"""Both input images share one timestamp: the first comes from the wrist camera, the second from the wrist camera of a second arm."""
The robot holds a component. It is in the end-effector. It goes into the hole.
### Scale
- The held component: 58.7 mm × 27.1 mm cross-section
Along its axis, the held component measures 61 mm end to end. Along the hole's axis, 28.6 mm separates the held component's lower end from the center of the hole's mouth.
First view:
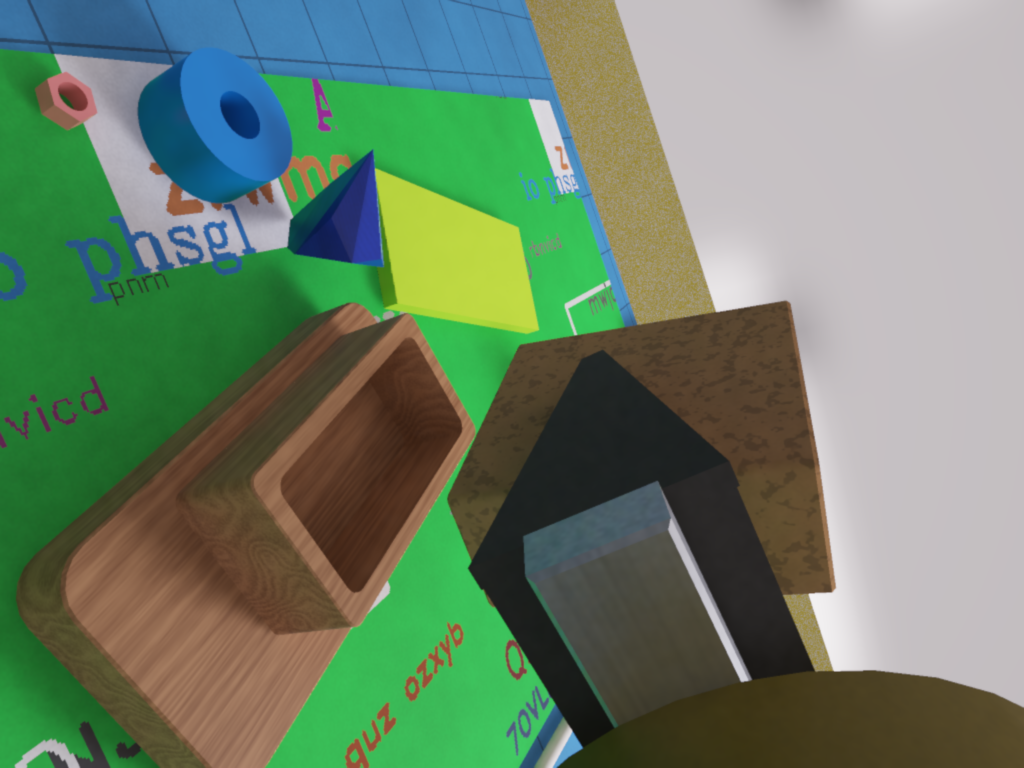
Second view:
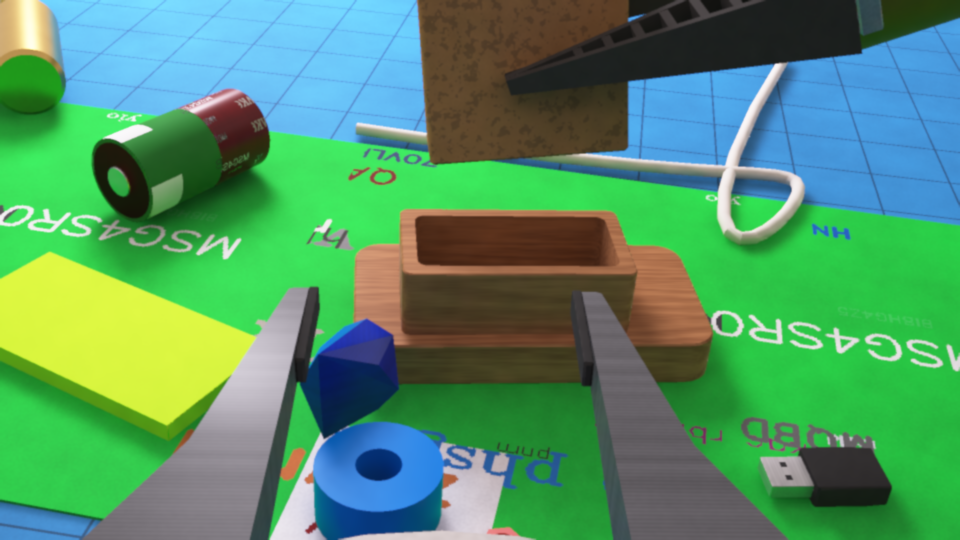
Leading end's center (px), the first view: (505, 461)
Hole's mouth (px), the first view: (386, 451)
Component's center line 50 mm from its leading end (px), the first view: (750, 434)
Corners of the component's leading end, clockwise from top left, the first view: (518, 346), (547, 435), (489, 606), (445, 498)
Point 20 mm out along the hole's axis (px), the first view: (457, 433)
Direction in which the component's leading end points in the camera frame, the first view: [-0.93, 0.14, 0.34]
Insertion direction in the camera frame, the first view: [-0.84, 0.23, 0.48]
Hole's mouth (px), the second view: (515, 240)
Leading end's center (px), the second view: (524, 145)
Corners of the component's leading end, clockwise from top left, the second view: (429, 140), (609, 127), (626, 150), (432, 165)
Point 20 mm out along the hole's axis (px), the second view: (520, 183)
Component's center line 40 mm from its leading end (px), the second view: (520, 12)
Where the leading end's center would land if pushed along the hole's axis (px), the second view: (517, 226)
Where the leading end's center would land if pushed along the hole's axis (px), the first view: (400, 484)
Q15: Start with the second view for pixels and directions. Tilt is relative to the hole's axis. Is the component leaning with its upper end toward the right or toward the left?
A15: Its upper end is leaning toward the left.
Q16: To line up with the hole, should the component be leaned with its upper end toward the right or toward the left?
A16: Its upper end should be leaned toward the right.
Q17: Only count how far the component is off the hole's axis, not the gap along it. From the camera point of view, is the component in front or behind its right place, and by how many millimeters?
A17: Behind, 8.5 mm
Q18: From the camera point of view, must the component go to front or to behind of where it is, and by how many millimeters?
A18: To front, 8.5 mm
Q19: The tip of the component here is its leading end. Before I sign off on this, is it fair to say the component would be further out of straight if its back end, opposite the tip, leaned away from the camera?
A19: Yes
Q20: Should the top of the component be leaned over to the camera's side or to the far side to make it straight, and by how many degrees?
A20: To the camera's side, 9 degrees.
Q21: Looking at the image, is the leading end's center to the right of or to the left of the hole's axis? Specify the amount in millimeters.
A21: Right, 0.5 mm
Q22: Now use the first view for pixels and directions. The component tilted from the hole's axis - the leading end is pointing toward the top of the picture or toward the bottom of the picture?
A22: Up
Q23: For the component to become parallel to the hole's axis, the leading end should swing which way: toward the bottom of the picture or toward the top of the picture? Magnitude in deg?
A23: Down, 6°
